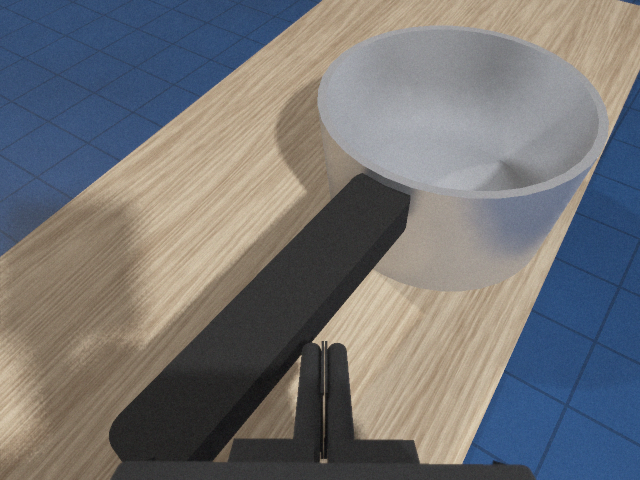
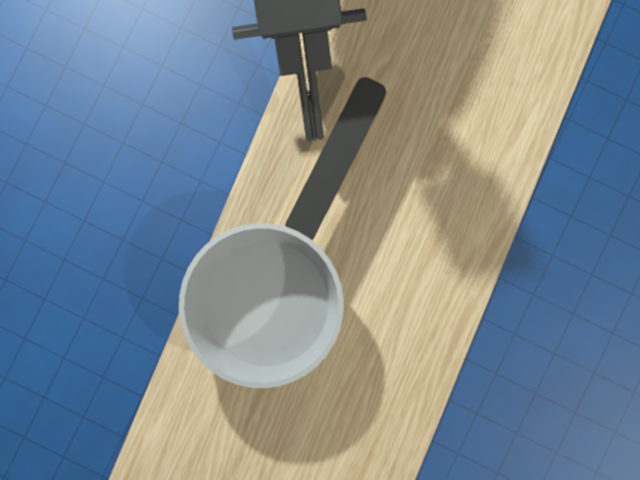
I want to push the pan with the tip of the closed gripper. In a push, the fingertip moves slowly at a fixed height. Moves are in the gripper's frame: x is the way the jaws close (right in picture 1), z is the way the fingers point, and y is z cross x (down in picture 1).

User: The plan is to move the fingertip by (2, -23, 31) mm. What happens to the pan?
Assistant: It slides, and turns clockwise by about 10° (seen from above).

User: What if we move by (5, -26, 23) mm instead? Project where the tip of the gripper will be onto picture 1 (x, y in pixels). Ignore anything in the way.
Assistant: (341, 261)

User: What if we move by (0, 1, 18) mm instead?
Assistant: (324, 346)
